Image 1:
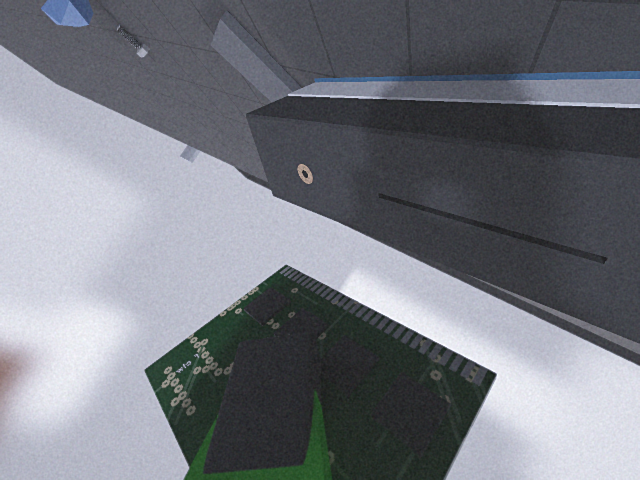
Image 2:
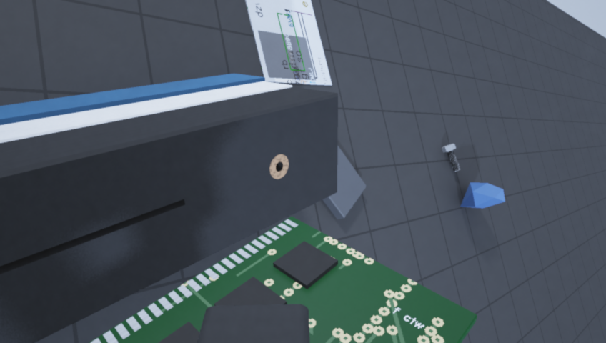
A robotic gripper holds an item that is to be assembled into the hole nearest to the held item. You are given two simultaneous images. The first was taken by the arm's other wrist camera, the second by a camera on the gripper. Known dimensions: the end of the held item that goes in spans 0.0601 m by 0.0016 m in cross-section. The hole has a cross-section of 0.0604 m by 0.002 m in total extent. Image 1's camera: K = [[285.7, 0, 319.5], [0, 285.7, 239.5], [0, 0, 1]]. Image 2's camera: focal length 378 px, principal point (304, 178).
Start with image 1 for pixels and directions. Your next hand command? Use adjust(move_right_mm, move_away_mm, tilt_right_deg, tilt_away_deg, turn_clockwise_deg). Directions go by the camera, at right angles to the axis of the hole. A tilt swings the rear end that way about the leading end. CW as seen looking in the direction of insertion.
adjust(5.6, -5.8, 1, 3, 6)
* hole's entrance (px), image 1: (466, 220)
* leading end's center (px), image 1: (361, 304)
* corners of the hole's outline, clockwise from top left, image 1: (380, 193), (604, 256), (600, 263), (380, 198)
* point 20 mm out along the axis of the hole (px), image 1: (431, 261)
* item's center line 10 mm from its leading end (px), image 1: (334, 332)
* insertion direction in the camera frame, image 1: [0.69, -0.56, 0.47]
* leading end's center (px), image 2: (180, 288)
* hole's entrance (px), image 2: (76, 242)
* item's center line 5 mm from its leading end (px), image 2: (193, 301)
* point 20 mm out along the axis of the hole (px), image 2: (105, 275)
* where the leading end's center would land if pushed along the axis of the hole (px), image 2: (105, 221)
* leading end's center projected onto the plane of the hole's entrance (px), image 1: (439, 220)
